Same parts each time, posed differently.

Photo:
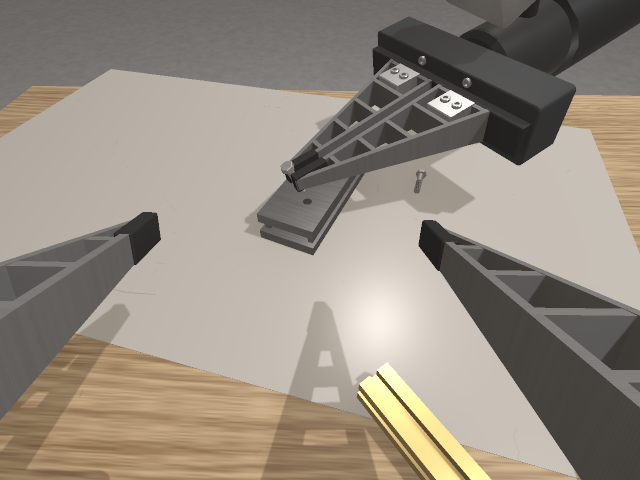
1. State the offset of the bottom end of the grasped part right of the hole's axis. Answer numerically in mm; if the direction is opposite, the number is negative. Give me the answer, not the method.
-2
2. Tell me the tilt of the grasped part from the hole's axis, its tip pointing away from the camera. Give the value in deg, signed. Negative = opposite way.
+12
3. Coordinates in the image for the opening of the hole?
(307, 201)
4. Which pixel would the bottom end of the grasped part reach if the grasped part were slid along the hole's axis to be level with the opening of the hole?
(303, 205)
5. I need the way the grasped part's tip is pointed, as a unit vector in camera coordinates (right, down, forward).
[0.35, 0.44, 0.82]

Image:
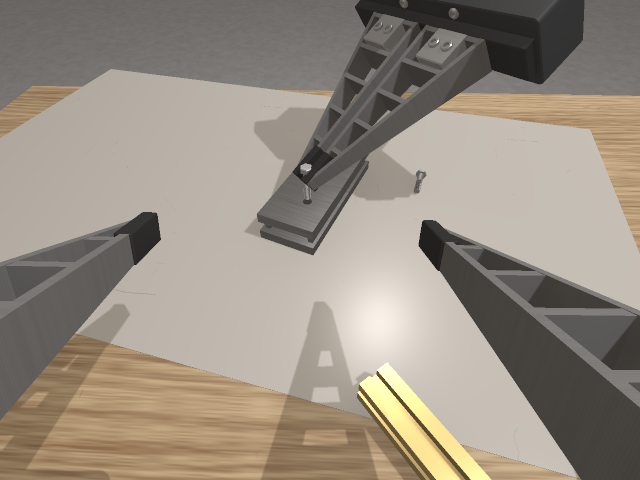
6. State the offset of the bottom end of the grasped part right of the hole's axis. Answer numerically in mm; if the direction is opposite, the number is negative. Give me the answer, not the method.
0
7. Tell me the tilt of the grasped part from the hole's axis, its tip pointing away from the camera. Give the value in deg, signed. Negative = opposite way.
0
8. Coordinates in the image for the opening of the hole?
(307, 201)
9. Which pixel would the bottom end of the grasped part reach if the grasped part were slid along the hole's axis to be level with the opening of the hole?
(307, 201)
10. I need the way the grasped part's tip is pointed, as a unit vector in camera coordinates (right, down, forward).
[0.00, 0.66, 0.75]

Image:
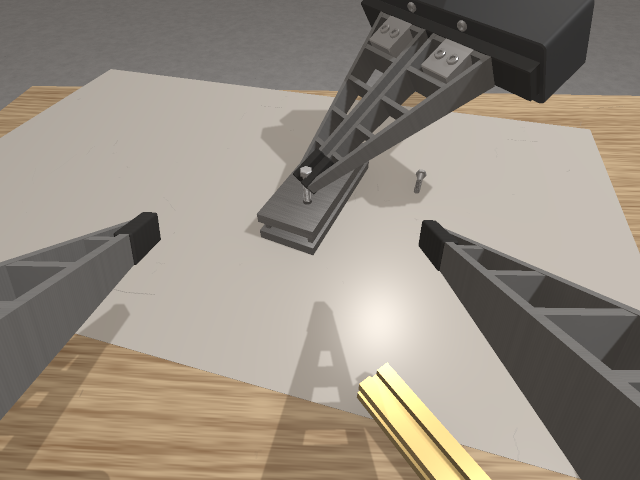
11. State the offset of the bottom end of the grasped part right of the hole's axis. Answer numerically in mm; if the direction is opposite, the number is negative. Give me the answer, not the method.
0
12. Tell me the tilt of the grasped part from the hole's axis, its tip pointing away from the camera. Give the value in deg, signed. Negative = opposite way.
0
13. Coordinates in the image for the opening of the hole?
(307, 201)
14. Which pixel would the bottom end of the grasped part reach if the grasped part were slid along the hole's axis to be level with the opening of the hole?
(307, 201)
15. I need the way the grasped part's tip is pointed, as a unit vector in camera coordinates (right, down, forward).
[0.00, 0.66, 0.75]

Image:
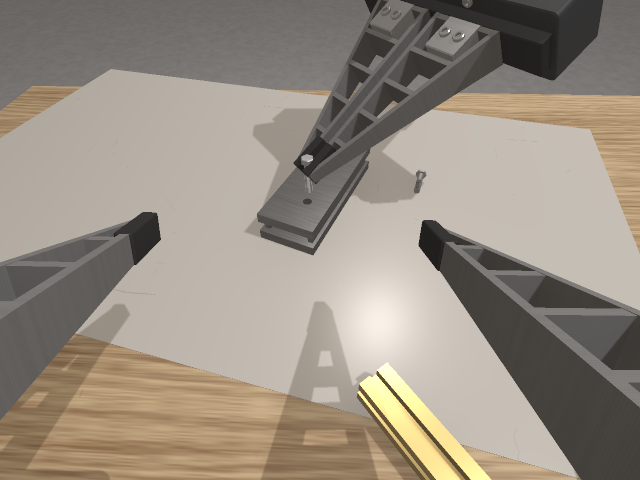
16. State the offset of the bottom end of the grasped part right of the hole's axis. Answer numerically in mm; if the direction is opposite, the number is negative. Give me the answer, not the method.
+1
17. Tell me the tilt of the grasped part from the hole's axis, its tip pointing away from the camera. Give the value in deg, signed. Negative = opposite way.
-1
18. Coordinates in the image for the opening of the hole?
(307, 201)
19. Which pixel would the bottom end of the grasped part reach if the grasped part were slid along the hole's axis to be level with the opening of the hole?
(309, 204)
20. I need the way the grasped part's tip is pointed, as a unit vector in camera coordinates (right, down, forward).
[0.02, 0.68, 0.73]

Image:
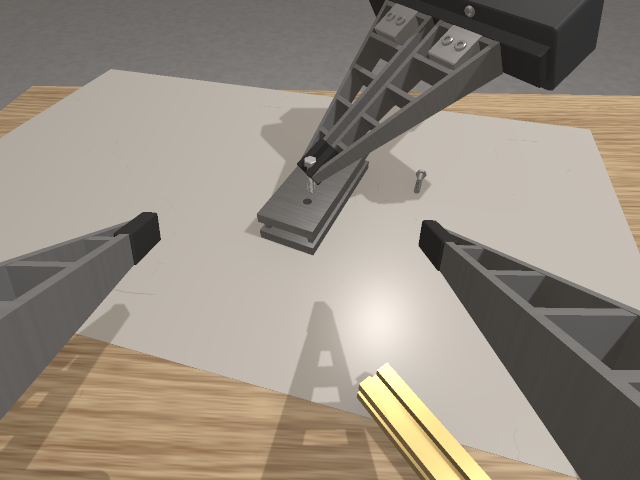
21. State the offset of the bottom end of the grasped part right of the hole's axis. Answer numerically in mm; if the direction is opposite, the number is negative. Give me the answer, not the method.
+2
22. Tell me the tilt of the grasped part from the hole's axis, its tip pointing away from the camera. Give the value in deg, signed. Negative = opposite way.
0
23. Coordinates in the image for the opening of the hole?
(307, 201)
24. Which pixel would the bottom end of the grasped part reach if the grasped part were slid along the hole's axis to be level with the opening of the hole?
(311, 199)
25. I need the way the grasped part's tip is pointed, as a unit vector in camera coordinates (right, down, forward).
[0.00, 0.66, 0.75]

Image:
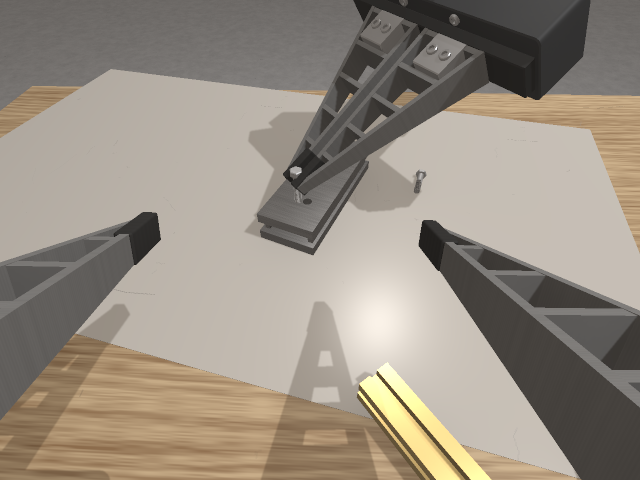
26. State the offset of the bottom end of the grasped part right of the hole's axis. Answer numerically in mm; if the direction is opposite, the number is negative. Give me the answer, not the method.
-5
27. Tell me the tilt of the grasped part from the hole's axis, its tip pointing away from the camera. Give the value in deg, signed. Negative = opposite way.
+1
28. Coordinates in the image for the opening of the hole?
(307, 201)
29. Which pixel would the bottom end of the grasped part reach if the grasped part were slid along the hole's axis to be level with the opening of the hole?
(298, 206)
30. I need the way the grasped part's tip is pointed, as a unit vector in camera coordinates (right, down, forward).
[0.01, 0.66, 0.75]

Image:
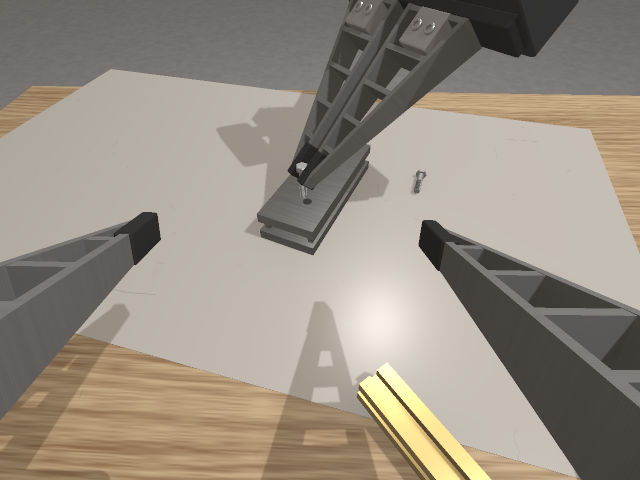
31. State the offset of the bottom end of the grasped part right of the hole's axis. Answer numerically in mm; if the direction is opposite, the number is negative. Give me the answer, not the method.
-2
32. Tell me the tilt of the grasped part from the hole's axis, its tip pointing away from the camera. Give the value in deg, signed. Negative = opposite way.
0
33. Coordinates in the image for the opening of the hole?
(307, 201)
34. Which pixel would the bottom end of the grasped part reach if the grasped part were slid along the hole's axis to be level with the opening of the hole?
(303, 197)
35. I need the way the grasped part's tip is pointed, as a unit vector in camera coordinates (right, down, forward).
[0.01, 0.66, 0.75]

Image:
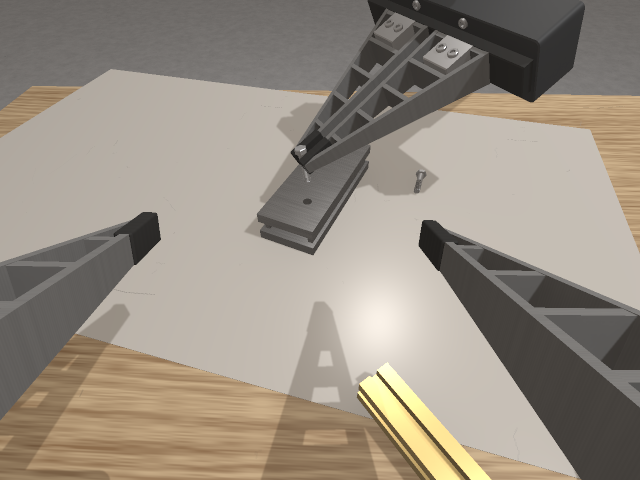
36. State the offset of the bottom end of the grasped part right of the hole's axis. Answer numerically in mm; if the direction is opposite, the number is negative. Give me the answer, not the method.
+1
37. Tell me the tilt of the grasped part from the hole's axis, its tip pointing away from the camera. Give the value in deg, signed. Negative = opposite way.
-5
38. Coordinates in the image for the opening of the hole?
(307, 201)
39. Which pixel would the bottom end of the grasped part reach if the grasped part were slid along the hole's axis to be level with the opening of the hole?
(308, 190)
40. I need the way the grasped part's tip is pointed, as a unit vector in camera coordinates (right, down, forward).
[0.17, 0.71, 0.68]
